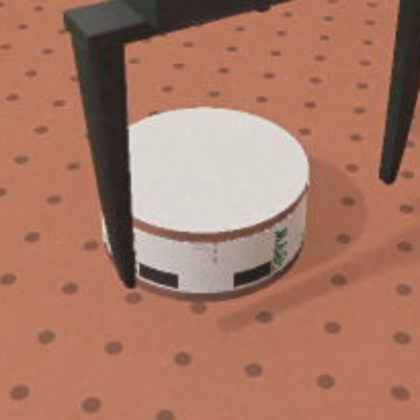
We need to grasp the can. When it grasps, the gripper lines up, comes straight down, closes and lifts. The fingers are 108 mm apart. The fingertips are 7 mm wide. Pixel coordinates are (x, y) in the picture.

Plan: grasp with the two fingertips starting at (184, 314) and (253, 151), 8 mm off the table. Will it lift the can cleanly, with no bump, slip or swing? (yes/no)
yes
